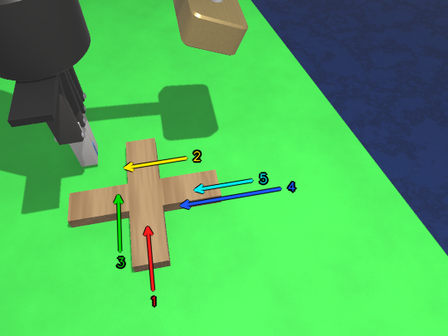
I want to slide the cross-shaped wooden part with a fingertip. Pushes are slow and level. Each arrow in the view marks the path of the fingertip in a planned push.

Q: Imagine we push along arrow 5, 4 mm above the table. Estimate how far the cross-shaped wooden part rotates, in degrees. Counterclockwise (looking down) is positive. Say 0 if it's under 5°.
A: 0

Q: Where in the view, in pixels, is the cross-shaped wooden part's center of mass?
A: (145, 197)

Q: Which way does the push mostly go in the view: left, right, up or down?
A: left

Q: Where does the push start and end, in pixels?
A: From (251, 180) to (195, 189)
